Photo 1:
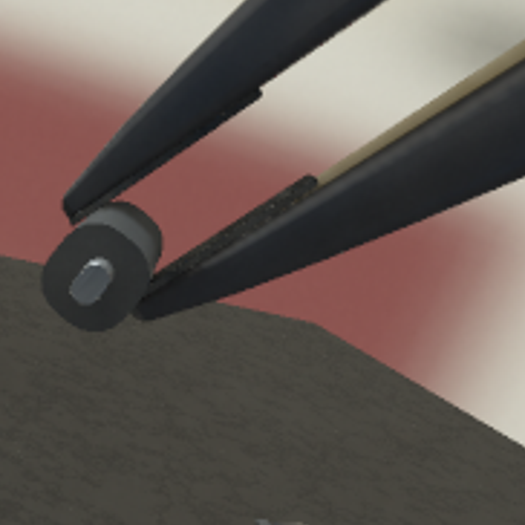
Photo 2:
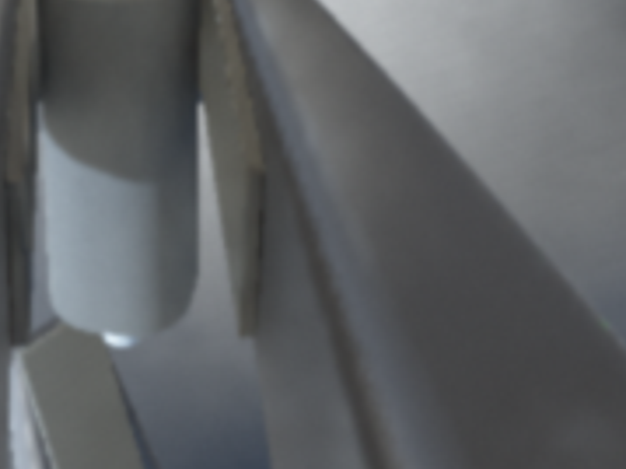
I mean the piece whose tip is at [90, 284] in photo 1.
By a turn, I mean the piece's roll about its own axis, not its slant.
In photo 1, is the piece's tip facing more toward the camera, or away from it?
toward

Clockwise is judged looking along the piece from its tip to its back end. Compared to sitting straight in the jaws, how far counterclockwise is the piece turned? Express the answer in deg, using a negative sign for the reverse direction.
17

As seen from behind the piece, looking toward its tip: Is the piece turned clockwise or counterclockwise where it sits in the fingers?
clockwise

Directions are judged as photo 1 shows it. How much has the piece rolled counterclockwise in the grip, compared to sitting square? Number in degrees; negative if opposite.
17
